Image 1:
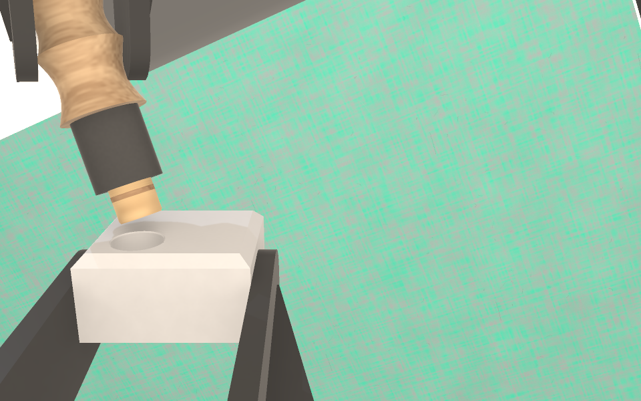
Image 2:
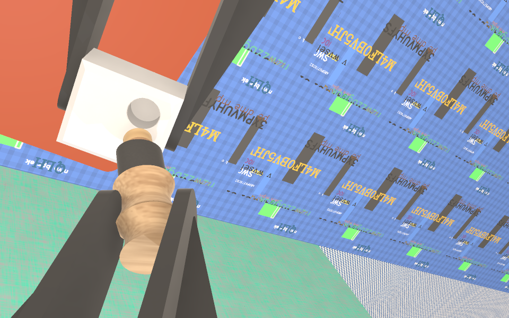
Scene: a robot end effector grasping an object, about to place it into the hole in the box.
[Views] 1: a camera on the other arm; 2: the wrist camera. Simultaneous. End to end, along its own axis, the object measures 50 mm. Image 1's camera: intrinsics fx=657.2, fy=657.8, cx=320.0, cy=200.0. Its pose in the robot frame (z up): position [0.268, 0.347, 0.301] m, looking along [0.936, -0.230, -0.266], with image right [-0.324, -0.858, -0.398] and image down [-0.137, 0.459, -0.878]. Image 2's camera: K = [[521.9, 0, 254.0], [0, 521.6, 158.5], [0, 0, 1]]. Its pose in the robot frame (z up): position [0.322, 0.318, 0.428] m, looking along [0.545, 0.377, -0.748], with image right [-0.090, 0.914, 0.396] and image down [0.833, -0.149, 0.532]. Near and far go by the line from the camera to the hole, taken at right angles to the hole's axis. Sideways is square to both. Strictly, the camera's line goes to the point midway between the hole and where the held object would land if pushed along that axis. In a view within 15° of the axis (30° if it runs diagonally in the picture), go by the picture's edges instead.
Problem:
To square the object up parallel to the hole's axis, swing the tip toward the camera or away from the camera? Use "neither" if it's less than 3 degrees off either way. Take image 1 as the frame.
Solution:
away

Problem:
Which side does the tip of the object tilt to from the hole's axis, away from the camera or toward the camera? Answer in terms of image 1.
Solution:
toward

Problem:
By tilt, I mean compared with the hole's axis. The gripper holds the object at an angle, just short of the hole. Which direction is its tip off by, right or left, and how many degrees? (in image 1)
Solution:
Right, 14 degrees

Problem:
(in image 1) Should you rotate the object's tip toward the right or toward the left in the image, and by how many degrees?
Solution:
Toward the left, 14°

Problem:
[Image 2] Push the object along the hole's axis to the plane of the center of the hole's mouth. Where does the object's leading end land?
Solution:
(138, 135)

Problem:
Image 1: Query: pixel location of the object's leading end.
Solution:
(141, 217)

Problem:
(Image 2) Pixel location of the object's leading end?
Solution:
(137, 138)

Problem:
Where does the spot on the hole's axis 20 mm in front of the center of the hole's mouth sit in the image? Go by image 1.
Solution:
(129, 147)

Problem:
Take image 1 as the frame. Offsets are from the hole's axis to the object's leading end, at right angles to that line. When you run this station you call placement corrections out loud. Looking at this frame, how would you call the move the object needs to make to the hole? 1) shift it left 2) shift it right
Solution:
1

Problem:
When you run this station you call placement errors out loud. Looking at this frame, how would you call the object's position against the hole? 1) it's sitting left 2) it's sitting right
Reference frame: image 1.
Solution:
2

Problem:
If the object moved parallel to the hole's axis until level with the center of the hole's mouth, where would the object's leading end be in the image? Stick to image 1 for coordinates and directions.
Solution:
(142, 227)

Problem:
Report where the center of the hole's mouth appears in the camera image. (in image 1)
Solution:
(137, 240)

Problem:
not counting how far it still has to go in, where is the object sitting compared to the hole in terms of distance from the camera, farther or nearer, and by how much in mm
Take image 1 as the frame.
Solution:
farther, 8.3 mm

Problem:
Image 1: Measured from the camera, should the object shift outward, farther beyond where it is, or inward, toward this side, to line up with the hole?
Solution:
Inward

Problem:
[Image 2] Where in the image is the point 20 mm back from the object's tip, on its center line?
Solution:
(143, 178)

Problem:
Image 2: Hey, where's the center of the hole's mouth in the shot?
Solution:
(143, 114)

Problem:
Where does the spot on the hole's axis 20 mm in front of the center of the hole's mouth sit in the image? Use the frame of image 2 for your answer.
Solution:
(133, 136)

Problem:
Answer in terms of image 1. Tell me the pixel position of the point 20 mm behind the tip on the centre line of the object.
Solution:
(110, 131)
